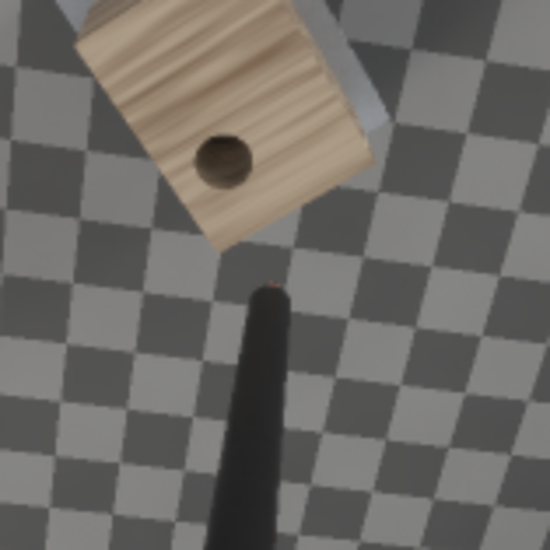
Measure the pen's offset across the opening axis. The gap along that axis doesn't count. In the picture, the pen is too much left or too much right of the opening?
Too much right
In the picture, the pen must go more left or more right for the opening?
More left
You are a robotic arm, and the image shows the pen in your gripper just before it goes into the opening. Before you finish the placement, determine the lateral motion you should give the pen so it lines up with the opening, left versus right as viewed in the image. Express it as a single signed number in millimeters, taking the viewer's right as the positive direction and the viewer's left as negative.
-7.3 mm
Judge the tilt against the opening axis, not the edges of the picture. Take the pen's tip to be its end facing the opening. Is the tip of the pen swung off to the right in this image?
Yes.
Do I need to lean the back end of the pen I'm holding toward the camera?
No.
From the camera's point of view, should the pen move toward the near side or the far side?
Toward the near side.
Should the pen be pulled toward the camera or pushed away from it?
pulled
